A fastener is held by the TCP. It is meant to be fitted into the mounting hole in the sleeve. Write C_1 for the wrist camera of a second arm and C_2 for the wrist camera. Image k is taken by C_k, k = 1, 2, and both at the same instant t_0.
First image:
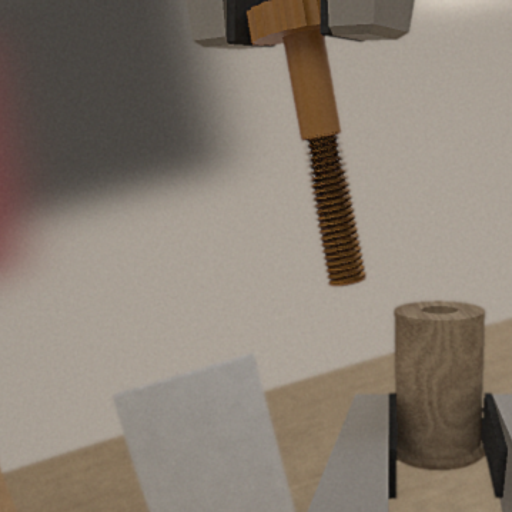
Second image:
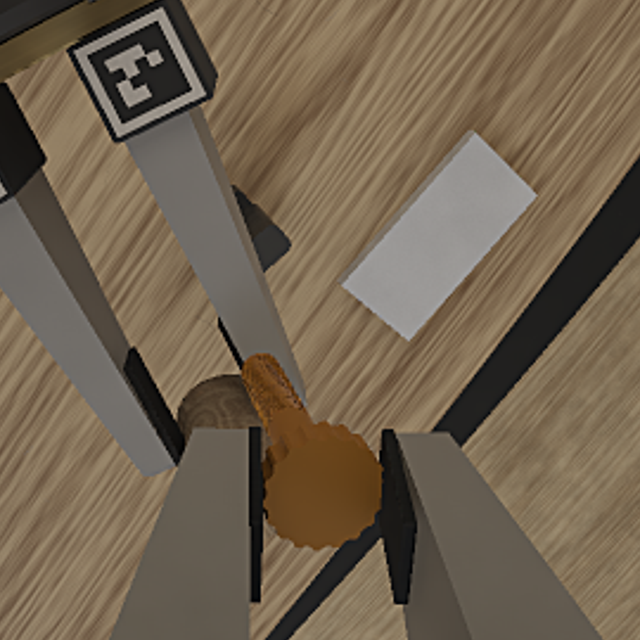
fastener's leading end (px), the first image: (347, 281)
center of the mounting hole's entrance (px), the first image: (439, 309)
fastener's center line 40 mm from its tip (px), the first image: (299, 10)
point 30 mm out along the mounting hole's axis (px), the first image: (439, 148)
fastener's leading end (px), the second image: (260, 371)
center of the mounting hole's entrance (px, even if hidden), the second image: (238, 505)
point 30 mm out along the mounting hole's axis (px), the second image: (250, 620)
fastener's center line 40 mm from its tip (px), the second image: (323, 490)
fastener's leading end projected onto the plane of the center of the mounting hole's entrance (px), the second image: (255, 340)
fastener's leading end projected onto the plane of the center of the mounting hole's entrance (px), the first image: (349, 348)
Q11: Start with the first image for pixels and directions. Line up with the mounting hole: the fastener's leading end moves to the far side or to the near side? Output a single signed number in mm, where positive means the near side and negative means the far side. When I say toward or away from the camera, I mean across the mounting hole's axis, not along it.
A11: -26.5
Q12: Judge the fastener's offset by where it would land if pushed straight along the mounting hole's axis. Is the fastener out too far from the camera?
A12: No
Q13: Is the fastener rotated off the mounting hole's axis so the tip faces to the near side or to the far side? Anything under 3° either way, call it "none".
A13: far side
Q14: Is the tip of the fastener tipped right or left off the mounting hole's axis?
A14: right
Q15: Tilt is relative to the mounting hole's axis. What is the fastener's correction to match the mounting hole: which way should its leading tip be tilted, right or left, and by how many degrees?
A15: Left, 8 degrees
